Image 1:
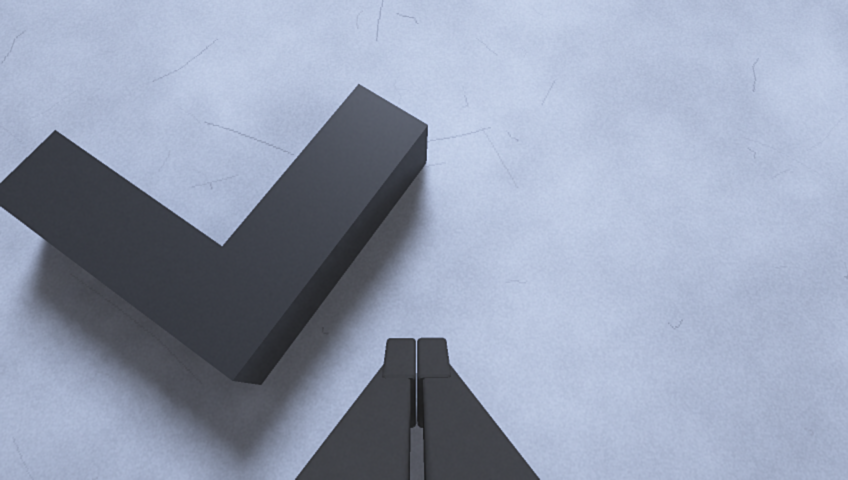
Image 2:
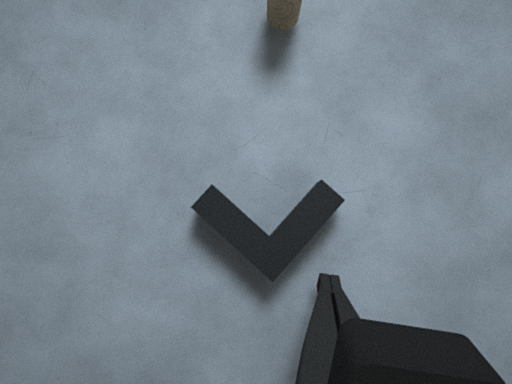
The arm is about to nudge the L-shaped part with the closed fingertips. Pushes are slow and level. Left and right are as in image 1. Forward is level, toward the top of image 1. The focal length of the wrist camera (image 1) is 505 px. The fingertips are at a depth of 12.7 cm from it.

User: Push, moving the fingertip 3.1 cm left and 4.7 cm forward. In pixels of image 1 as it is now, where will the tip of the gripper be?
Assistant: (304, 190)

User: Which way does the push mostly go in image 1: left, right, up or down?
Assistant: up

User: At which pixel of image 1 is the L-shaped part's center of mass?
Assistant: (234, 233)

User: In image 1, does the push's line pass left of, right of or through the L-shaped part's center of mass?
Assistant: Right of it

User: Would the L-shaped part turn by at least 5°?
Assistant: Yes
